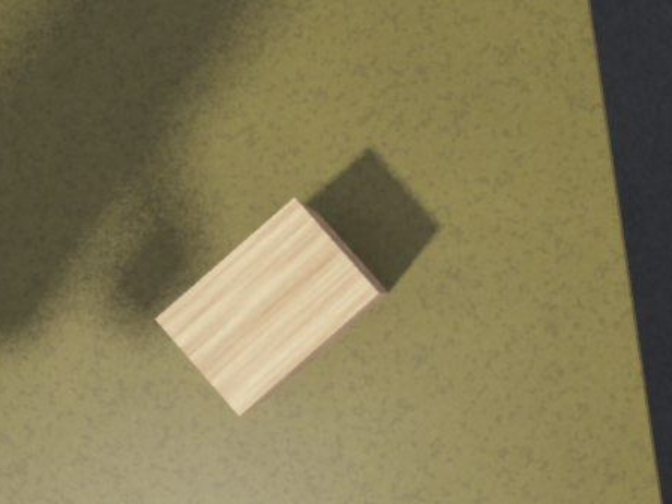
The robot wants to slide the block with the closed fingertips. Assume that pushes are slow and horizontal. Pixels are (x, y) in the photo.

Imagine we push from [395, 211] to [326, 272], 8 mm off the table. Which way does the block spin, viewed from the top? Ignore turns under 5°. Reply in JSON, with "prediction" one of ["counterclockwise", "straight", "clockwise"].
{"prediction": "straight"}
